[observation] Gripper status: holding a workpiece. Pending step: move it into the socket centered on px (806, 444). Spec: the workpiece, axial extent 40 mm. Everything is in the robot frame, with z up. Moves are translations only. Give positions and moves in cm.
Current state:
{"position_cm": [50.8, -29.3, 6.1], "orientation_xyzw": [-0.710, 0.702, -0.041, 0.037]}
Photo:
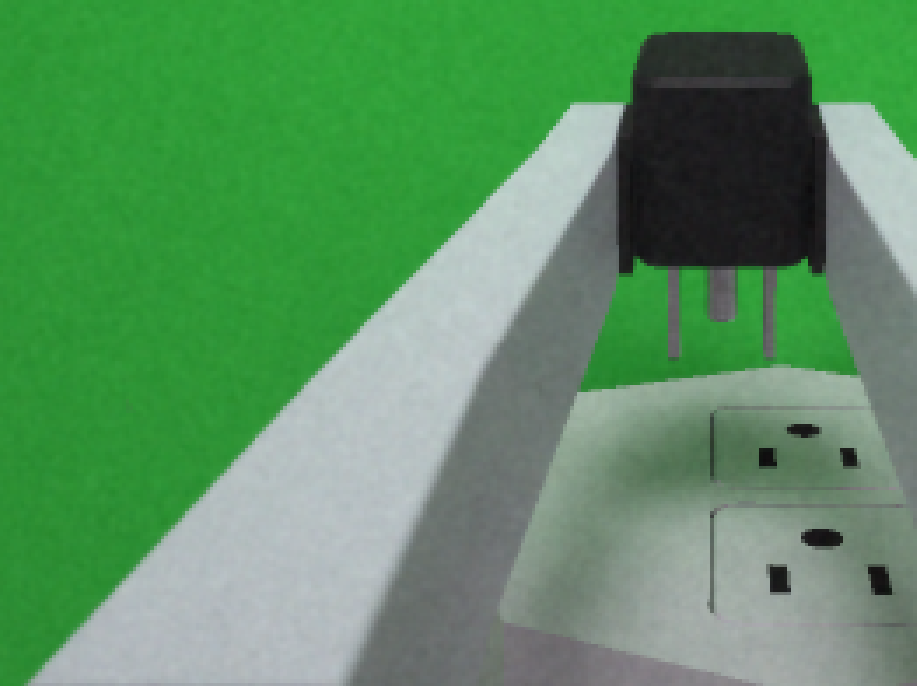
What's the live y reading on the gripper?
-29.3 cm
